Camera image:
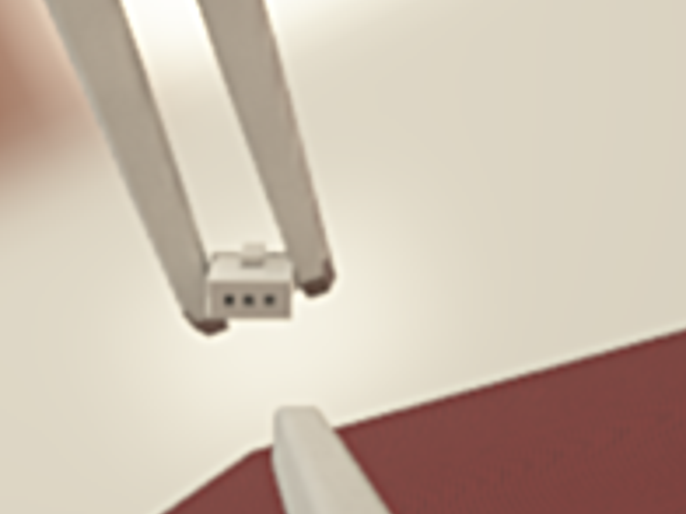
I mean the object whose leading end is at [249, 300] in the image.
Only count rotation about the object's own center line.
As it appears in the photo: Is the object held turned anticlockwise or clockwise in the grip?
clockwise
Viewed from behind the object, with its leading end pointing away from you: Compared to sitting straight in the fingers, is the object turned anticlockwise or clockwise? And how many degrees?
anticlockwise, 20°
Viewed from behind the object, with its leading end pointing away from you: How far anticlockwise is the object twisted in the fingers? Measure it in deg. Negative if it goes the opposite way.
20
